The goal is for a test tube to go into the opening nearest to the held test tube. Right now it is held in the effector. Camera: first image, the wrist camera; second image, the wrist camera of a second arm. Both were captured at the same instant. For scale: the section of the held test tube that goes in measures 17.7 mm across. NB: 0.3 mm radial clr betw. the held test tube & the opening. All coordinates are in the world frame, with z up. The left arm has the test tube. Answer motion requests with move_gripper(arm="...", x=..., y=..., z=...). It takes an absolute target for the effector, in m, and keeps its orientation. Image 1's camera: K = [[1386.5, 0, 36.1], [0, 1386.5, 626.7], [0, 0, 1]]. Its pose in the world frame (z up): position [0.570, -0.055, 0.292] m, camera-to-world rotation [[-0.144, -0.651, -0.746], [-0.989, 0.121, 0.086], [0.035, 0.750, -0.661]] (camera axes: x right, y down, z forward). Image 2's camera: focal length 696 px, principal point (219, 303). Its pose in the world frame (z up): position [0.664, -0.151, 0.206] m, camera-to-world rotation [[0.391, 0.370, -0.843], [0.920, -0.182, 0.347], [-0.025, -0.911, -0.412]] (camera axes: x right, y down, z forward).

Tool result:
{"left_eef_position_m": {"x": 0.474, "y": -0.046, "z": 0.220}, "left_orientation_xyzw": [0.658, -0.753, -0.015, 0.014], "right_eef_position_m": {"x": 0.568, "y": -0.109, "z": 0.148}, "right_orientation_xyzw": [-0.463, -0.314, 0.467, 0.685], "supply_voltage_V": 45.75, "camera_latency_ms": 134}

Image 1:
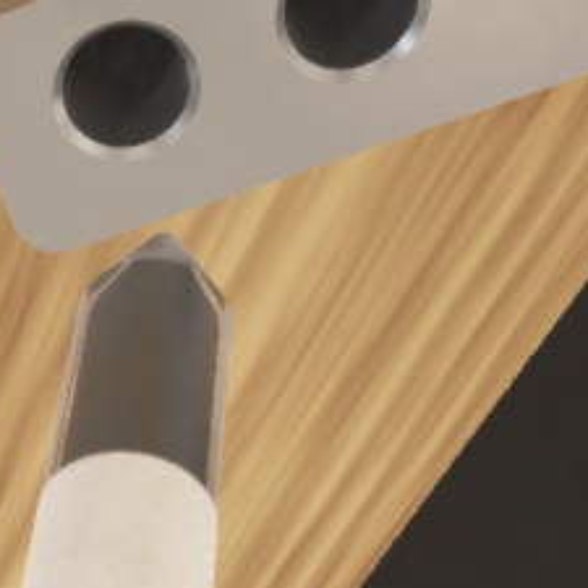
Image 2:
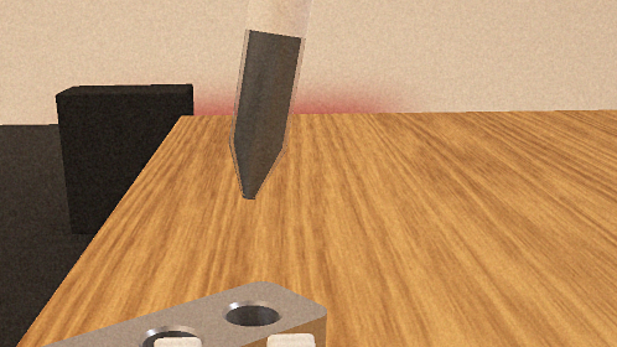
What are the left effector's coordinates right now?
{"x": 0.474, "y": -0.046, "z": 0.220}
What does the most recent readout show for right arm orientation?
[-0.463, -0.314, 0.467, 0.685]
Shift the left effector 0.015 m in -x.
move_gripper(arm="left", x=0.459, y=-0.046, z=0.220)
